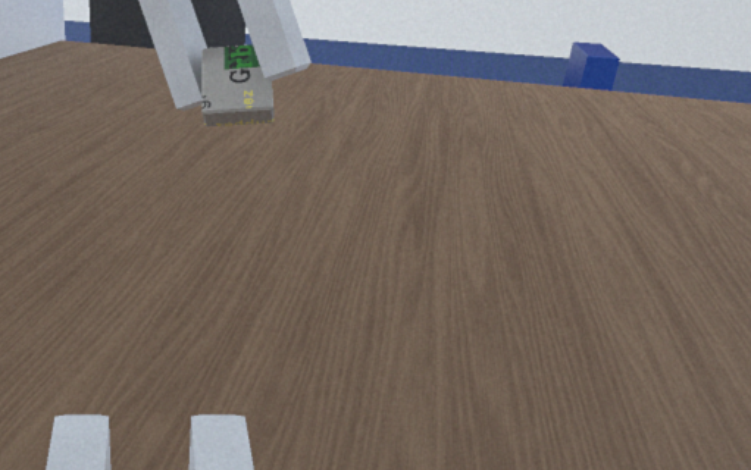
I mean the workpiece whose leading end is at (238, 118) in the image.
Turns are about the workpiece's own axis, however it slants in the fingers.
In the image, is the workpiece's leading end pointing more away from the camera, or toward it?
toward
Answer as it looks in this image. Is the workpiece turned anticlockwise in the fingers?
no
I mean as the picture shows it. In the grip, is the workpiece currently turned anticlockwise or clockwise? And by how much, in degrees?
clockwise, 26°
